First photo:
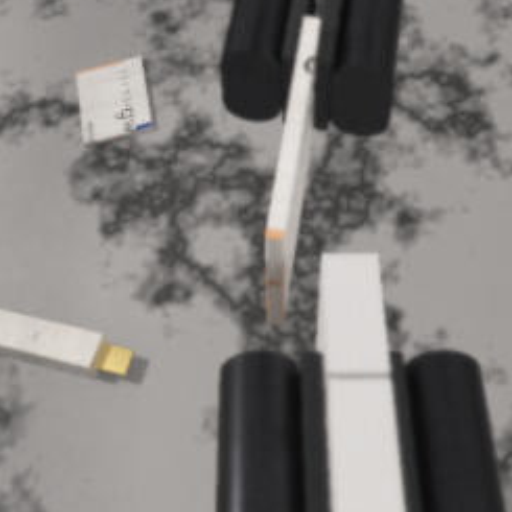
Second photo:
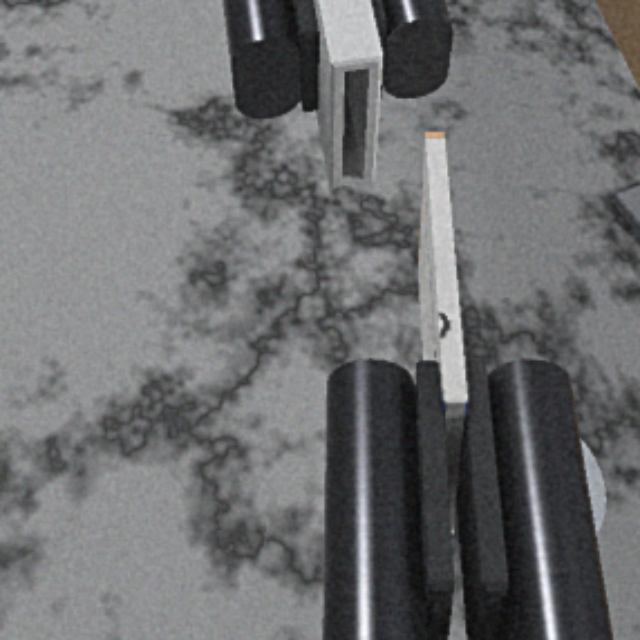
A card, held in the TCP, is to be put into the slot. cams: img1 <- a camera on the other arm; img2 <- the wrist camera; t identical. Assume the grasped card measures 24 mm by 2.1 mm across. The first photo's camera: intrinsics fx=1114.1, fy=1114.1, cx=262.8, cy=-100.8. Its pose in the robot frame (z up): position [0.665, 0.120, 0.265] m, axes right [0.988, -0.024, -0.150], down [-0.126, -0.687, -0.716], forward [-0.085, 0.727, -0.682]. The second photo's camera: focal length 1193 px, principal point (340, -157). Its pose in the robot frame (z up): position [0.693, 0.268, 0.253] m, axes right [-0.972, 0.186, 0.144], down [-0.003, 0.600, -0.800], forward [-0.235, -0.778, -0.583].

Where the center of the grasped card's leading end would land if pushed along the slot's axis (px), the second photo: (415, 137)
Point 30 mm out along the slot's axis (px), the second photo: (405, 382)
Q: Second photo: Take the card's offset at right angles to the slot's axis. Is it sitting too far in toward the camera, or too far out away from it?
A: Too far out away from it
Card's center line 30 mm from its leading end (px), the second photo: (448, 451)
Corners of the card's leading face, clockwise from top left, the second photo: (425, 130), (444, 130), (434, 264), (417, 264)
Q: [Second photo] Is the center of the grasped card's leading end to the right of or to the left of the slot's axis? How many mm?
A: Right, 6.9 mm
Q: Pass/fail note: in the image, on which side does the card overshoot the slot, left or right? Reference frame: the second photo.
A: Right
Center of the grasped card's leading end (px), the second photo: (430, 201)
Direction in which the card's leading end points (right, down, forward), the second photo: [0.00, -0.56, 0.83]
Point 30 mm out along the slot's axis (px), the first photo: (329, 129)
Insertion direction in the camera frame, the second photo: [-0.16, -0.70, 0.69]
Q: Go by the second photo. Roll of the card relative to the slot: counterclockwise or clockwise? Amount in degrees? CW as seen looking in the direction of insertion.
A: 0.0°
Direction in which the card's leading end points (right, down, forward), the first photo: [-0.17, 0.72, -0.68]
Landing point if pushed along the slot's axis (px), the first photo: (275, 348)
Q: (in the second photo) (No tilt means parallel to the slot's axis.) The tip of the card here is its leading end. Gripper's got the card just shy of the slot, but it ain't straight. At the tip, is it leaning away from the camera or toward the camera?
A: Away
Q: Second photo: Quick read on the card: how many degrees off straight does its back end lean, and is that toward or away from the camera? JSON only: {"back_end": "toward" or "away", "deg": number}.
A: {"back_end": "toward", "deg": 12.4}
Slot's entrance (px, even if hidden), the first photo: (343, 328)
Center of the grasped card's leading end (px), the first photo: (274, 284)
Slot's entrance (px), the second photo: (354, 128)
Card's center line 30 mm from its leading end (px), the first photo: (308, 80)
